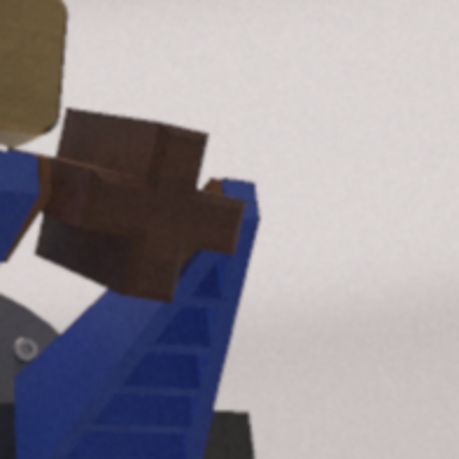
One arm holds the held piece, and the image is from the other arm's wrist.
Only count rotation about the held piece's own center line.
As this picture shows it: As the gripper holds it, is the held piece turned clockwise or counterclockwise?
clockwise
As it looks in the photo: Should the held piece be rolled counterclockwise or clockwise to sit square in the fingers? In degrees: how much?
counterclockwise, 5 degrees
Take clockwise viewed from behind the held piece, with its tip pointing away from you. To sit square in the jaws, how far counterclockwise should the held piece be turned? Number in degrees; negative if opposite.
-5
